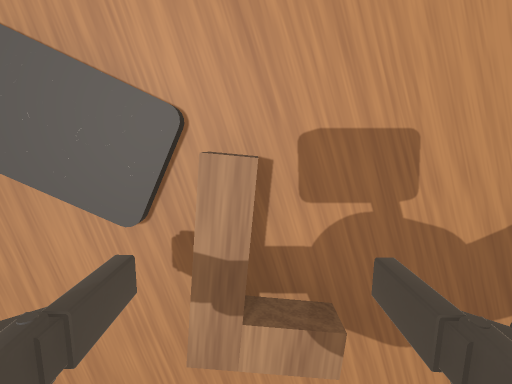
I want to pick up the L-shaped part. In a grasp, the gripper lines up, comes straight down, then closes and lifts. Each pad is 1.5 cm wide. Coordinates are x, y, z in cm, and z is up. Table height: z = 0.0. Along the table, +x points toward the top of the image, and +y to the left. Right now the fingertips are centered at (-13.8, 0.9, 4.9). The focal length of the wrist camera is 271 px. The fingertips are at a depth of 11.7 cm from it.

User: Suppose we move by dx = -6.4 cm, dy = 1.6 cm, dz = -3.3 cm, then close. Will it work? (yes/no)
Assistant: no
